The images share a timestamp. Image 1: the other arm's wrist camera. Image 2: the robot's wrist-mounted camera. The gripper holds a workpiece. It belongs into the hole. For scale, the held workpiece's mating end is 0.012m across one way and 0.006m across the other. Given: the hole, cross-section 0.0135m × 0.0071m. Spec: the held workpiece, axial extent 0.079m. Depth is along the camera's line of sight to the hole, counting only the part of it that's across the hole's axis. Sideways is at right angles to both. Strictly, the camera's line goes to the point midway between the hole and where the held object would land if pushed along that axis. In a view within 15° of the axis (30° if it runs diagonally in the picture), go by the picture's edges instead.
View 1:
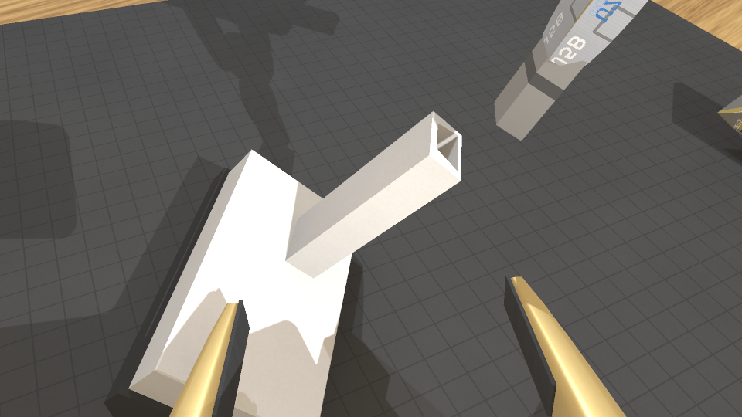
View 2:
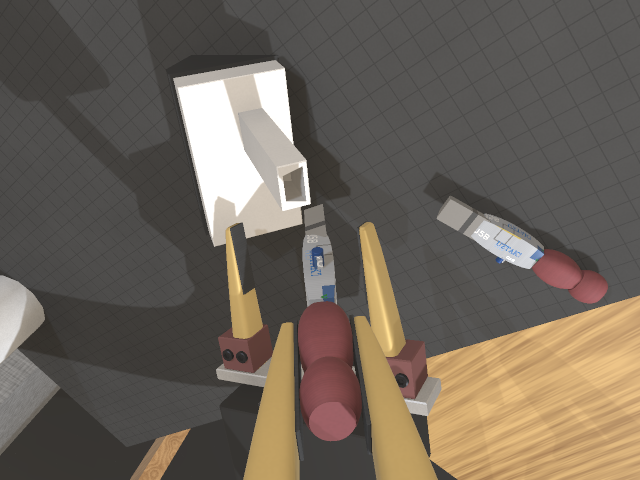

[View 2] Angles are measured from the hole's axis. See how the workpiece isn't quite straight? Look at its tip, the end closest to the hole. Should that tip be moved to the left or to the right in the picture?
Left

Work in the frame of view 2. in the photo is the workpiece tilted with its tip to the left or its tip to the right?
right

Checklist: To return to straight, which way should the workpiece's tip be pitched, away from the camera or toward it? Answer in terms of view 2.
The tip should be pitched 9.6° toward the camera.

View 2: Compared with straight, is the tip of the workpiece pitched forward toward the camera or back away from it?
The tip is pitched back away from the camera.

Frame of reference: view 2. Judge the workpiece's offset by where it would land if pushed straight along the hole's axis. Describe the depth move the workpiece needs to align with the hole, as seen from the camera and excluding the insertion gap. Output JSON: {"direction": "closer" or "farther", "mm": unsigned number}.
{"direction": "closer", "mm": 4.7}
